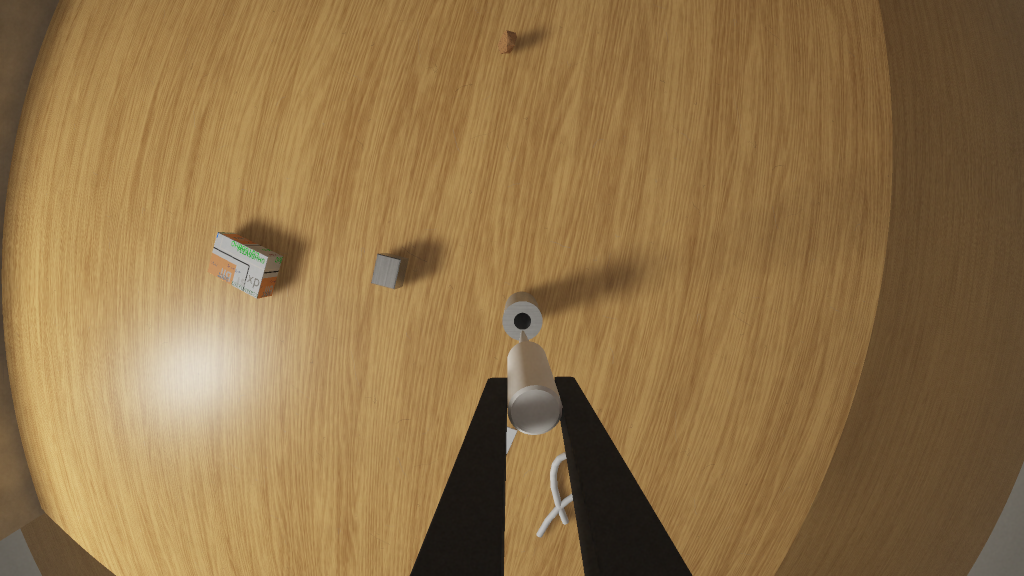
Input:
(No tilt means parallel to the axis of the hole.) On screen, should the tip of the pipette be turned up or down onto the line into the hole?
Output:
down
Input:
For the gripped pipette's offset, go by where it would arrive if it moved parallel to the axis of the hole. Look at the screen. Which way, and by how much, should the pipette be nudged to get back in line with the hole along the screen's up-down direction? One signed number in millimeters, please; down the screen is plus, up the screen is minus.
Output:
-3.9 mm
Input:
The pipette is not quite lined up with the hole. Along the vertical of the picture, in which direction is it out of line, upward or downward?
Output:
Downward
